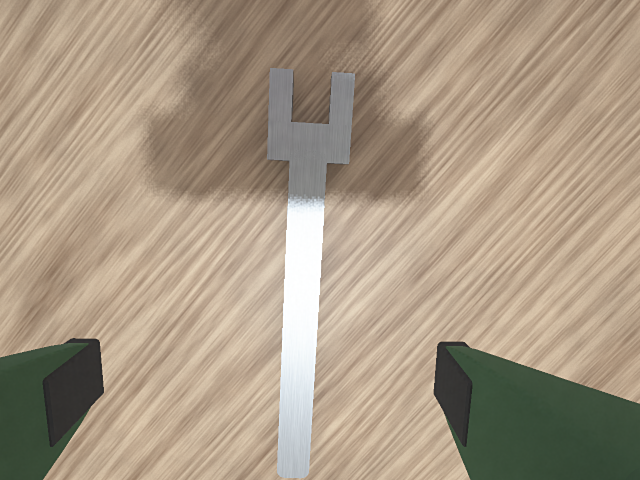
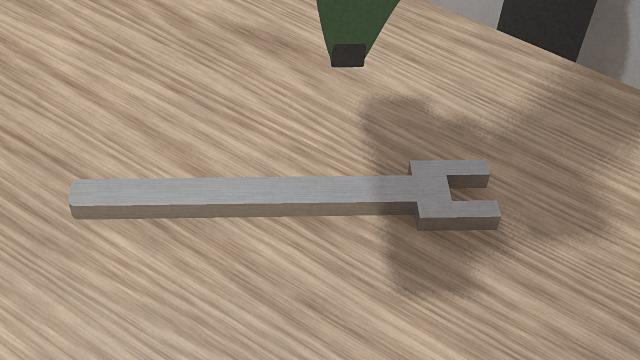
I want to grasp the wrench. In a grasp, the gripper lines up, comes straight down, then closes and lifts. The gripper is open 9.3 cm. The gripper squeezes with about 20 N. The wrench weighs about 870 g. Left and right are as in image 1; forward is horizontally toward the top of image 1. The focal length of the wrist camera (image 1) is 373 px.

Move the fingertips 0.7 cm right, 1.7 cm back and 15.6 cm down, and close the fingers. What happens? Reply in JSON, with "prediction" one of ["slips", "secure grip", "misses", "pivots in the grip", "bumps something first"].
{"prediction": "secure grip"}

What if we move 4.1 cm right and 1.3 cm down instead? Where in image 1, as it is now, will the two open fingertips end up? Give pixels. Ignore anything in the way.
(258, 345) and (548, 347)

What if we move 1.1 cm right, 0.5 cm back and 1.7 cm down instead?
(168, 354) and (451, 356)
